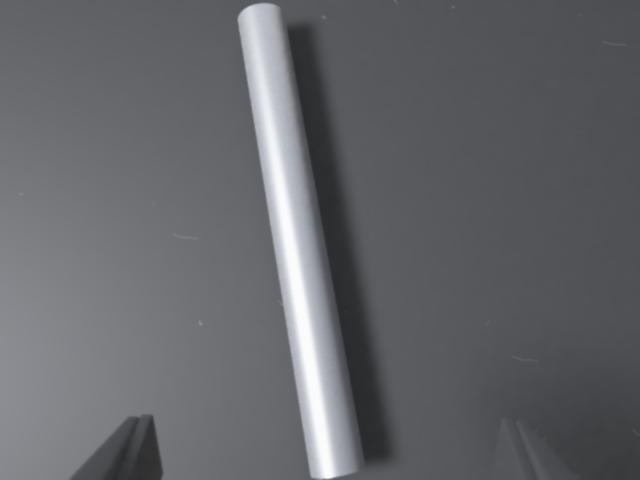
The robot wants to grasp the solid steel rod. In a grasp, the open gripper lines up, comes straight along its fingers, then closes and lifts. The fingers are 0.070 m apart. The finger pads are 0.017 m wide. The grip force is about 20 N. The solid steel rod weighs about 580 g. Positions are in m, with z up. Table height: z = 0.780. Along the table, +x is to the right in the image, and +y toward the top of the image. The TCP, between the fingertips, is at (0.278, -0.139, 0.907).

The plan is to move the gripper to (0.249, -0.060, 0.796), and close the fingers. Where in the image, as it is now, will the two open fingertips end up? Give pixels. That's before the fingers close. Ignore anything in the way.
(173, 214) and (339, 215)

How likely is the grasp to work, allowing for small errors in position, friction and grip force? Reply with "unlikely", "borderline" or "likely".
likely

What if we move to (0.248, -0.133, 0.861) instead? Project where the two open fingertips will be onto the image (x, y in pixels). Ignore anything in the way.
(98, 402) and (341, 405)

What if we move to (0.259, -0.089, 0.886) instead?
(116, 232) and (384, 233)
